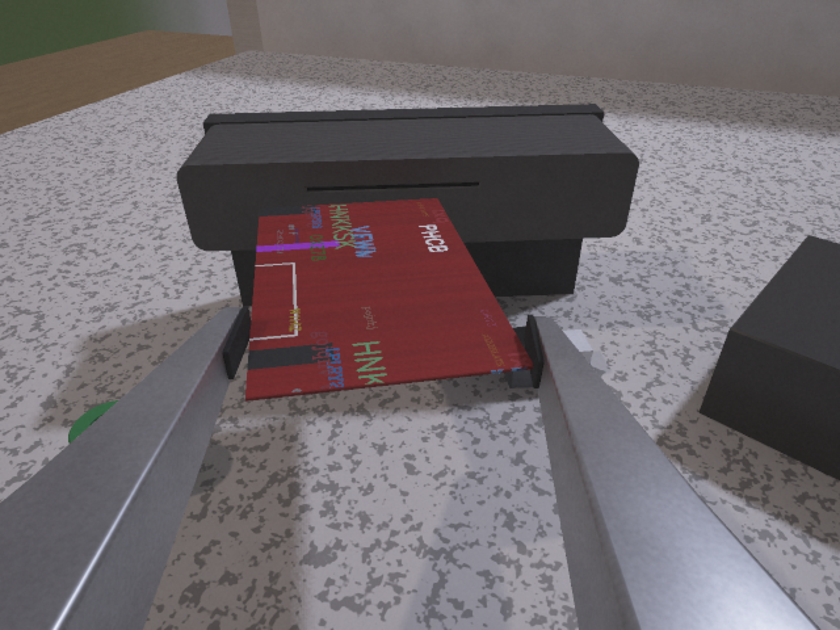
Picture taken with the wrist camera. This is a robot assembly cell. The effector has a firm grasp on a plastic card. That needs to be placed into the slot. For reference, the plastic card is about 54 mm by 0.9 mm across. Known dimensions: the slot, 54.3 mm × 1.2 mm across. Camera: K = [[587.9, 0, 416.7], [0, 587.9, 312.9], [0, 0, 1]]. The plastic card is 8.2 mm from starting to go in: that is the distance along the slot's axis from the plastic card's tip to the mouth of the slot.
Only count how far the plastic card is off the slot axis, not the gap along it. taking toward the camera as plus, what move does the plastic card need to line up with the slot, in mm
+2.6 mm
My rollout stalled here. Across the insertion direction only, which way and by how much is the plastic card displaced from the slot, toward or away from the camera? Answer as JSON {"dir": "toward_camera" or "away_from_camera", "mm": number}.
{"dir": "away_from_camera", "mm": 2.6}
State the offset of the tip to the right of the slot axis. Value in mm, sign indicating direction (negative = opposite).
-13.1
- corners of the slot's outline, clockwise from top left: x=310, y=188, x=475, y=183, x=475, y=186, x=310, y=191
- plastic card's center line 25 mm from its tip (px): x=359, y=239
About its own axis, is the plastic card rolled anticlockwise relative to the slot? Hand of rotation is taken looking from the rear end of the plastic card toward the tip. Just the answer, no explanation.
no
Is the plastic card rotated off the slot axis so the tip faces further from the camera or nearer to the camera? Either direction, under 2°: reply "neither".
further
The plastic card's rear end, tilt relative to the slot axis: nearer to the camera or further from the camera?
nearer
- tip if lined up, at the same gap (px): x=393, y=198
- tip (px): x=350, y=204
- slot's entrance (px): x=393, y=187
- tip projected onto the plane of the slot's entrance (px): x=351, y=193
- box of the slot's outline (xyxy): [310, 183, 475, 191]
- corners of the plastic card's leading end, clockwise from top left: x=264, y=207, x=432, y=198, x=432, y=200, x=264, y=210
